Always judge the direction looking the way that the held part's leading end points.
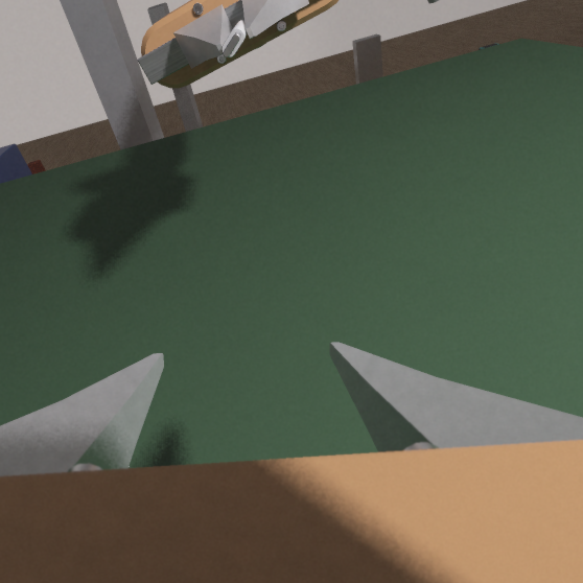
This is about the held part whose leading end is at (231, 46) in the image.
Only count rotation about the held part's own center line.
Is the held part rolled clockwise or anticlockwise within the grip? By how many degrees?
Clockwise, 28 degrees
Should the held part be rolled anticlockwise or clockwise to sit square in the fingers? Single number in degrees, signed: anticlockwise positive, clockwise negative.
28
